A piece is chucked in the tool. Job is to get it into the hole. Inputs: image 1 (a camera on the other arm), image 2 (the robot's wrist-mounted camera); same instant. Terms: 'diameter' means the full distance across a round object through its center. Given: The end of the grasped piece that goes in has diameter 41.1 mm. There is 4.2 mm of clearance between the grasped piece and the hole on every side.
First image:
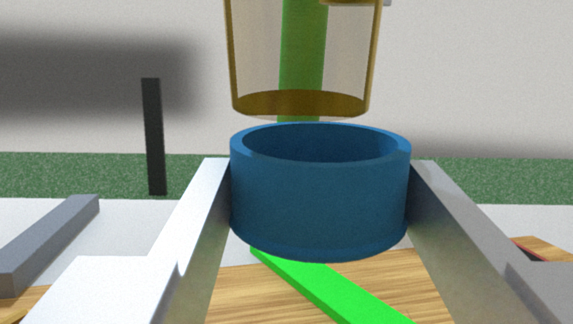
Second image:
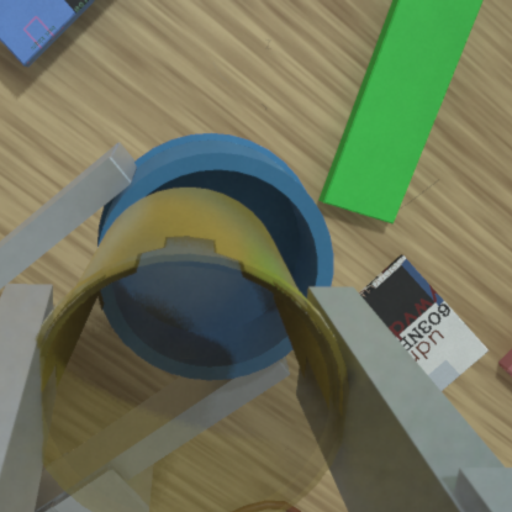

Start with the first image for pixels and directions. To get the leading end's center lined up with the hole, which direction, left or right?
Right

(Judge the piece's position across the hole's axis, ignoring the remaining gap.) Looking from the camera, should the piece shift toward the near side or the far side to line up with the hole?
Far side

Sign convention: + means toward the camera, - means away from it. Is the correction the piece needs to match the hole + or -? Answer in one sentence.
The correction is -.

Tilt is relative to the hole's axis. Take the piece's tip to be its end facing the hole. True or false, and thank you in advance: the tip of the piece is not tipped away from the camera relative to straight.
False

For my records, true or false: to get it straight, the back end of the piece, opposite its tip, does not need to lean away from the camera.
False
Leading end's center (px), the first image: (300, 104)
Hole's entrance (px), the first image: (318, 139)
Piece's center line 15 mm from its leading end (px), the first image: (301, 53)
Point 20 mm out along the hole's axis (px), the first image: (321, 75)
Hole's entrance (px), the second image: (213, 273)
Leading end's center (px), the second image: (186, 278)
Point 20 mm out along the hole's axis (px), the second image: (221, 301)
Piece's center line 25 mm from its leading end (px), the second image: (185, 323)
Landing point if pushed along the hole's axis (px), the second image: (184, 262)
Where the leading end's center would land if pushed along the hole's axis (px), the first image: (299, 141)

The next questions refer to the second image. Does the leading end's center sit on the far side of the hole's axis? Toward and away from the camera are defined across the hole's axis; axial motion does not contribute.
No
